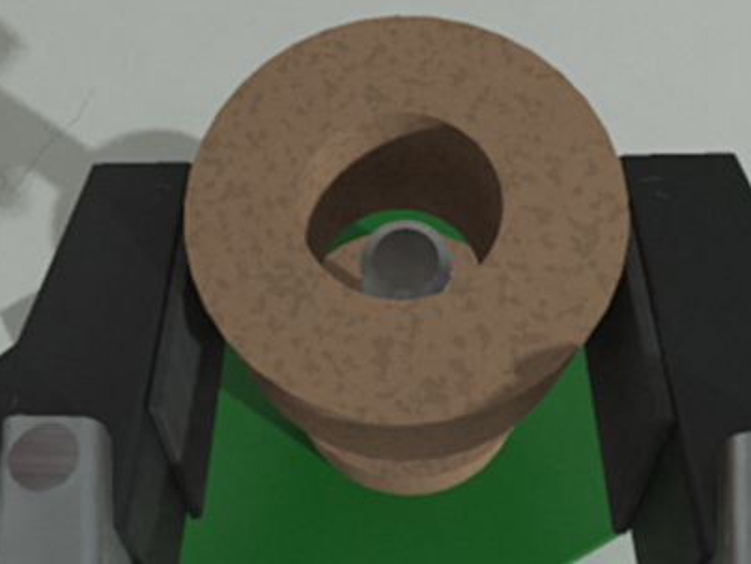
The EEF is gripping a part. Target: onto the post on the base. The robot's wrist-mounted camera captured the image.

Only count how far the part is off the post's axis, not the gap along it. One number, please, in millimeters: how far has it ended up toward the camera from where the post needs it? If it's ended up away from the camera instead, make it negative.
+3 mm
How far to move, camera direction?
3 mm away from the camera.
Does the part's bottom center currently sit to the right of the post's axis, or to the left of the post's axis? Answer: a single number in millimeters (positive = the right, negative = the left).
-1
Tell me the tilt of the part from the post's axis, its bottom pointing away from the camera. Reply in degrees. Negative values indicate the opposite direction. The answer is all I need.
0
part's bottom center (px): (399, 284)
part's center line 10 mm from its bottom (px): (399, 248)
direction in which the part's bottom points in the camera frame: [0.14, 0.36, 0.92]
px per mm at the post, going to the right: 10.8
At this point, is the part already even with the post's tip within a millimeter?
yes
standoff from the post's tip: 0 mm
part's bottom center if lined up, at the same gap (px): (405, 258)
